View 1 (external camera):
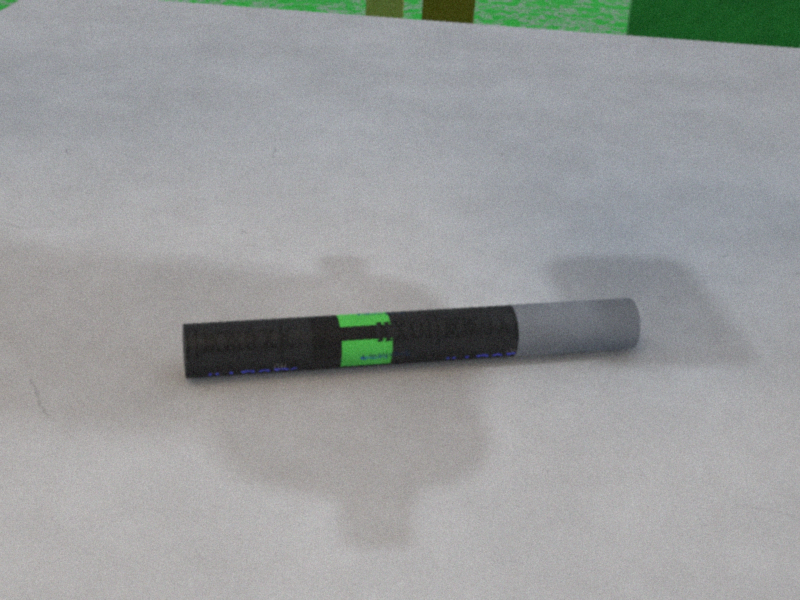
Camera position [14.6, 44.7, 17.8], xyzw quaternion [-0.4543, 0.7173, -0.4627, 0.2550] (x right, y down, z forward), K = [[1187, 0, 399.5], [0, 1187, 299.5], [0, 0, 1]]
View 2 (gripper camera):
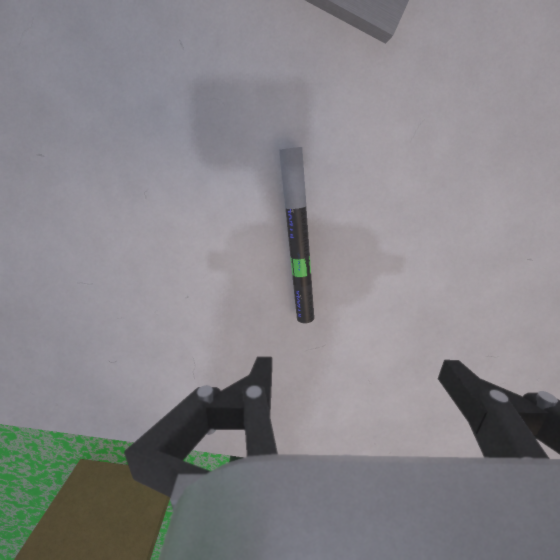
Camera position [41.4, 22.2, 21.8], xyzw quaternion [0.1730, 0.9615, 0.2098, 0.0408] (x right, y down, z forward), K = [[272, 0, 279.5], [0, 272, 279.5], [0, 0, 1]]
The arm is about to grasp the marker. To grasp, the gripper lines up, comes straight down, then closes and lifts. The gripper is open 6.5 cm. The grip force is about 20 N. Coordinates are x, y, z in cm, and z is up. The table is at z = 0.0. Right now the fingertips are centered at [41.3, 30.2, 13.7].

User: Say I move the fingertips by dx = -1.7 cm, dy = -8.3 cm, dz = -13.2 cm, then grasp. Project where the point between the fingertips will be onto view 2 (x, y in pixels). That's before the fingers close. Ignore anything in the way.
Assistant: [305, 141]

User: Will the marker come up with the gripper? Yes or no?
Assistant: No
